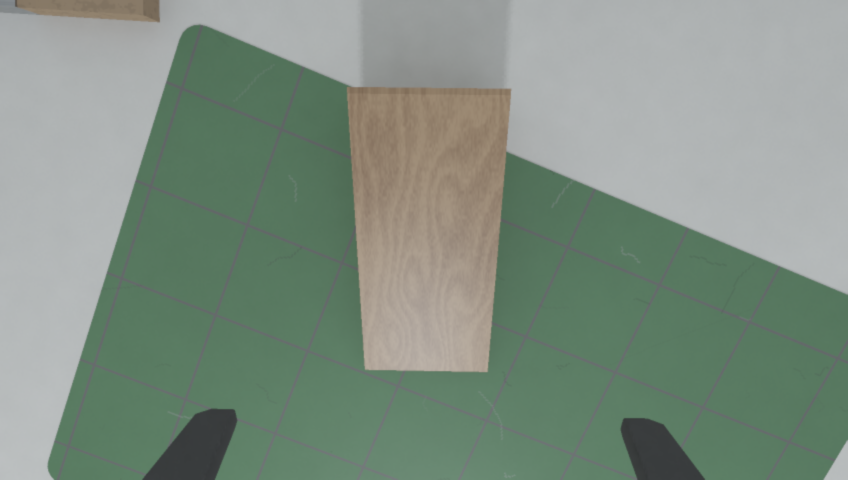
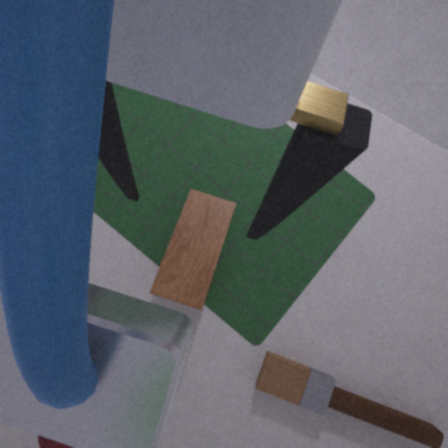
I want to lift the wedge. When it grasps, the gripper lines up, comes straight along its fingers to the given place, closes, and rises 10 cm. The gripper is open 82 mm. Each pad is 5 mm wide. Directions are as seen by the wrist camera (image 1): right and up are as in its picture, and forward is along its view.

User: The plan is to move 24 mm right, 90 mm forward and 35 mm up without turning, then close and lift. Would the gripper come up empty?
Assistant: Yes
